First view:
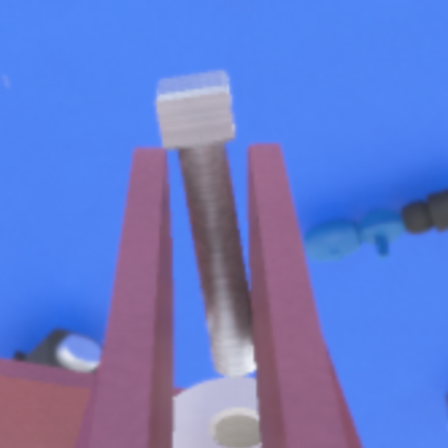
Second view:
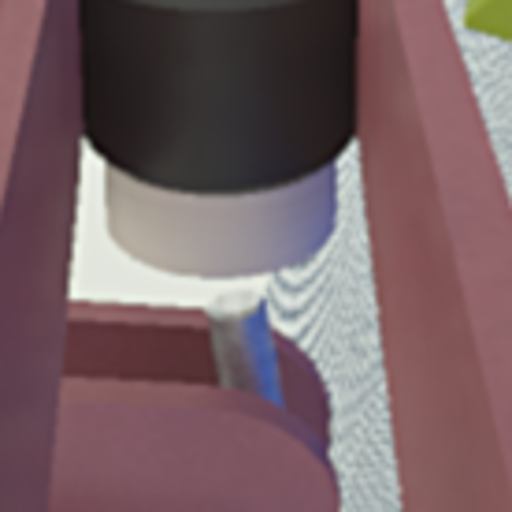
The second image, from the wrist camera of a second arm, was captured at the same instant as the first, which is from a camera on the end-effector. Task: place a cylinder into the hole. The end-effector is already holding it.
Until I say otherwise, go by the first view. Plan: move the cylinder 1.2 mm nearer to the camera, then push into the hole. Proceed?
Not yet. Tilt the cylinder's rear end 7° to the right and 9° nearer to the camera, pivoting on its leading end. Then make that move, and guide it straight in.
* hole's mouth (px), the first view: (238, 427)
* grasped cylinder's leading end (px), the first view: (237, 367)
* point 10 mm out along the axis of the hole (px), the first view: (237, 354)
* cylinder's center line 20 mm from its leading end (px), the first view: (209, 196)
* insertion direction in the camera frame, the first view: [0.04, 0.89, 0.45]
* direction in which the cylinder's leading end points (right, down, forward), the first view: [0.16, 0.94, 0.30]
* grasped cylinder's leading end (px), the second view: (235, 300)
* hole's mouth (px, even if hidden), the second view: (220, 221)
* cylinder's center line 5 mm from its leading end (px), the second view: (245, 356)
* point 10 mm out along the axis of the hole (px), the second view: (222, 328)
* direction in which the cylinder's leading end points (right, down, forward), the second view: [-0.17, -0.96, -0.20]
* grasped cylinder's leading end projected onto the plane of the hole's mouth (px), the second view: (235, 221)
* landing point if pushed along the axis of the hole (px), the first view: (238, 420)
